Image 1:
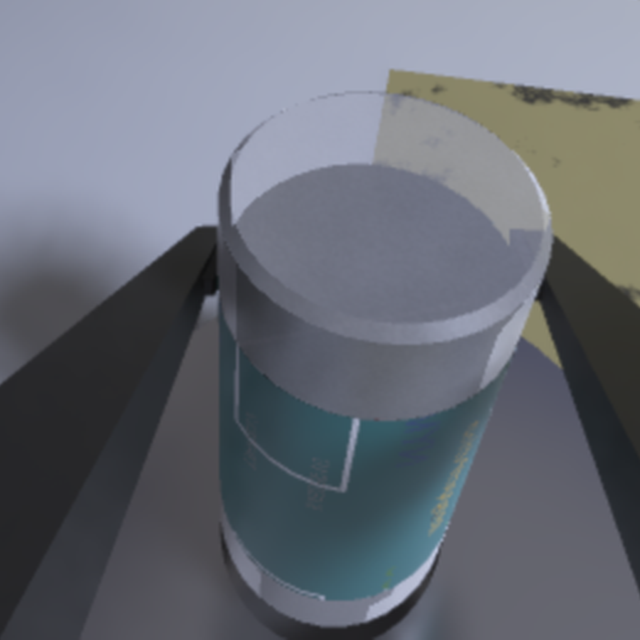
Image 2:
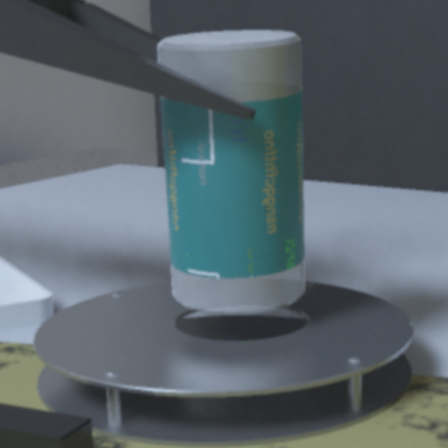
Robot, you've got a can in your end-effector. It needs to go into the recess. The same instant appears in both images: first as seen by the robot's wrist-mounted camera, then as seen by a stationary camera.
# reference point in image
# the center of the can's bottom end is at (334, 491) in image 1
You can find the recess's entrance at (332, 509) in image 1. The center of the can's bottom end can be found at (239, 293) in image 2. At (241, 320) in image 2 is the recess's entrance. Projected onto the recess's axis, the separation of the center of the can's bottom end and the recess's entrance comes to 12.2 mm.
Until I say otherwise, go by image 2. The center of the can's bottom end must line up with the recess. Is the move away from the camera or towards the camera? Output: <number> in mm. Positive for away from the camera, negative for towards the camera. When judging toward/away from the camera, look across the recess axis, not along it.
-0.2

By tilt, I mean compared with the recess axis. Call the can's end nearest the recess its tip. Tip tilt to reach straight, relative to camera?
3.2° toward the camera.

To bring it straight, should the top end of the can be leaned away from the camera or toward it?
Lean it 3.2 degrees away from the camera.
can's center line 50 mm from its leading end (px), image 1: (353, 383)
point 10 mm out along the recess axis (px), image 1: (334, 492)
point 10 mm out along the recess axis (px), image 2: (240, 298)
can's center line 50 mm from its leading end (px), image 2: (234, 183)
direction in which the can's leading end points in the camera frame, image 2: [0.04, 0.94, 0.34]
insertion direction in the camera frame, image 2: [0.03, 0.96, 0.29]
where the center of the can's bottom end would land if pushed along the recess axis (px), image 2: (239, 320)
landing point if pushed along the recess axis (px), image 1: (332, 512)
